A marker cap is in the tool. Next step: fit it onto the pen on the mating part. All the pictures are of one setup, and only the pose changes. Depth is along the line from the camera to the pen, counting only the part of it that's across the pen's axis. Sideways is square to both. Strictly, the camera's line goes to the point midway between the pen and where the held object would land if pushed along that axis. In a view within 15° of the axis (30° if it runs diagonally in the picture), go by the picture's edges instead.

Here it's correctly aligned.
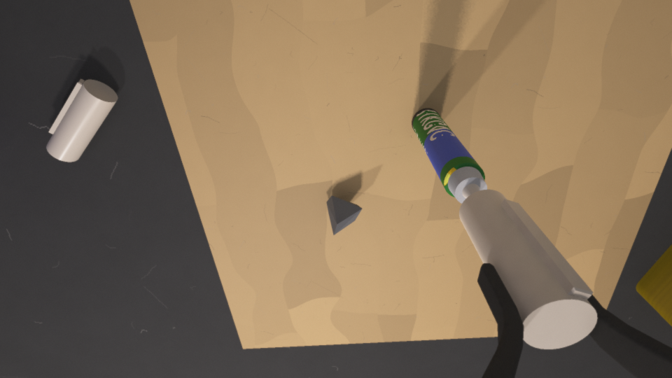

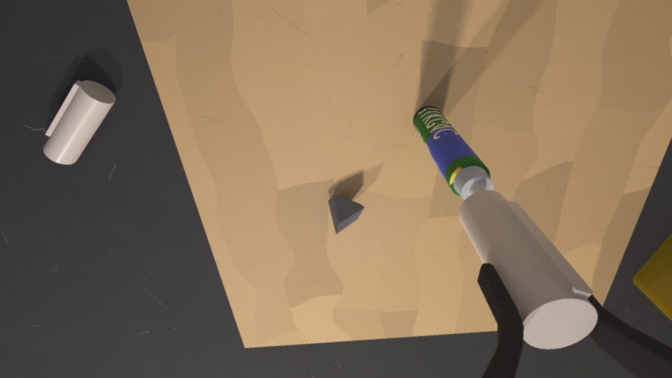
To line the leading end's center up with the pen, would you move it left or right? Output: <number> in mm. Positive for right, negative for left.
2.6
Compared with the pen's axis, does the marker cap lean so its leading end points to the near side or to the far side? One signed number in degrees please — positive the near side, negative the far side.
-2
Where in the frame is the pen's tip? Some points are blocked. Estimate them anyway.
(482, 197)
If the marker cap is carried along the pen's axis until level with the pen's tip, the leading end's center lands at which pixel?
(474, 198)
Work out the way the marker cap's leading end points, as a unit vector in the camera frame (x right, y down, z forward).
[0.01, -0.48, 0.88]

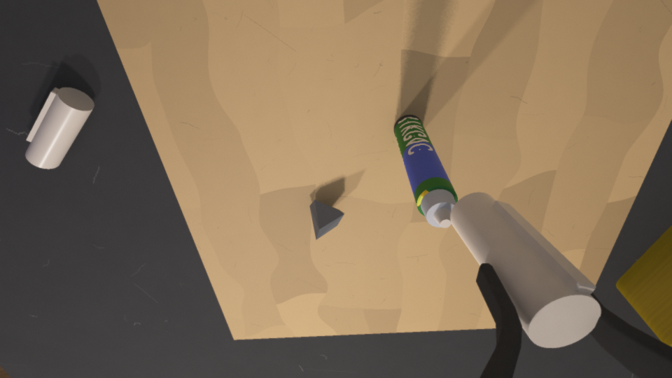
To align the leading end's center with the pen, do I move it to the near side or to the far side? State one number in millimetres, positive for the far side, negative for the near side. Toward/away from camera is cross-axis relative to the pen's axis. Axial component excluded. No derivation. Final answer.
3.4
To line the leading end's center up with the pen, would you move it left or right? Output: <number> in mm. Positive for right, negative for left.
-11.5
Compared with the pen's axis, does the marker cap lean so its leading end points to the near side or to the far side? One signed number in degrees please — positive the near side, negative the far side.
-3
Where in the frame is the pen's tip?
(445, 223)
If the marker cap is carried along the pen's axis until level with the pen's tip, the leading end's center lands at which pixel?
(470, 207)
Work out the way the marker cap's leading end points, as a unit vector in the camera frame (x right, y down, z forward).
[-0.08, -0.45, 0.89]

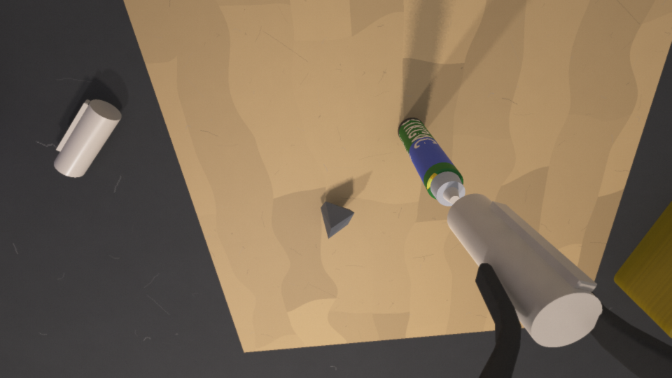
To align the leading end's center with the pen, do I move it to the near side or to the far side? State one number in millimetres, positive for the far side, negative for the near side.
7.0
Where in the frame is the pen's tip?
(454, 200)
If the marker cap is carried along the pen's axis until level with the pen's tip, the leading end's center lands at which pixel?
(451, 186)
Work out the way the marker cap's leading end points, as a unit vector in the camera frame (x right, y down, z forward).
[-0.11, -0.43, 0.90]
